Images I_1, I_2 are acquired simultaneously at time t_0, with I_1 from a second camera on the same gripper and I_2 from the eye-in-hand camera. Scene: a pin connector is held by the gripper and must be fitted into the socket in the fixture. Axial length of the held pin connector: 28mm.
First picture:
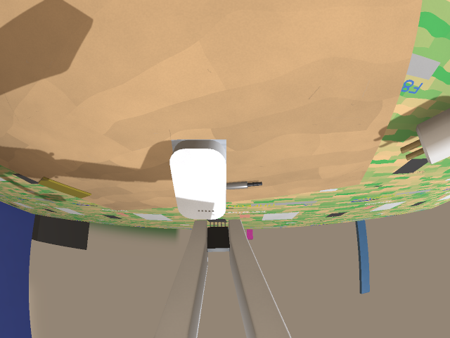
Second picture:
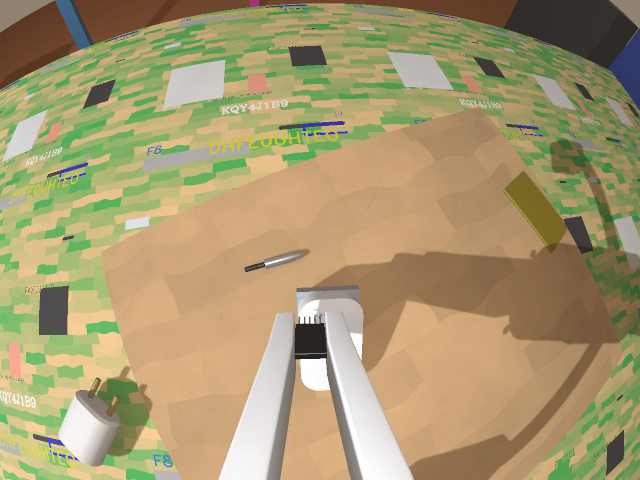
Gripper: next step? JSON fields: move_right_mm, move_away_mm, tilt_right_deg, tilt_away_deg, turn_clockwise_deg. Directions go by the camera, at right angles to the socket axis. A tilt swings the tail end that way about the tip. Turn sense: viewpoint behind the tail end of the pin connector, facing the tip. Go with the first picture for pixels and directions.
{"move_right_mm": -9.0, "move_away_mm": -2.3, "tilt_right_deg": -2, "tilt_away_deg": 12, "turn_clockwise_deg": 0}
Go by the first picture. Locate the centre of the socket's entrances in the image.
(205, 211)
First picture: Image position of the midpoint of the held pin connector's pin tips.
(217, 222)
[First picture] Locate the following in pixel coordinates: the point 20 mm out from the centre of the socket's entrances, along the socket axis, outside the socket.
(203, 232)
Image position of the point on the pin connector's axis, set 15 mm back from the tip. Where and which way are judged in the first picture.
(218, 236)
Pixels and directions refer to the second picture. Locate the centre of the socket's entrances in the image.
(325, 315)
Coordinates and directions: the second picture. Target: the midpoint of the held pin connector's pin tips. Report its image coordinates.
(309, 317)
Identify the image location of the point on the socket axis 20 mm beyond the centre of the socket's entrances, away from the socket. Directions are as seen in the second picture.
(330, 333)
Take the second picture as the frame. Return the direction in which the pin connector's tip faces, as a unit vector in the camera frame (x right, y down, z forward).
[-0.04, -0.39, 0.92]
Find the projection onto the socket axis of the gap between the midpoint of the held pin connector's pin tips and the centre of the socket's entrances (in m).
0.008
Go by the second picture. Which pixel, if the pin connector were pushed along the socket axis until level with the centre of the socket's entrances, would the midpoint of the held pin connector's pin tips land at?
(308, 310)
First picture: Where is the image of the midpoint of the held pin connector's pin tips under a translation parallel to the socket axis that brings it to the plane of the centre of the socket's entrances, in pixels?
(218, 214)
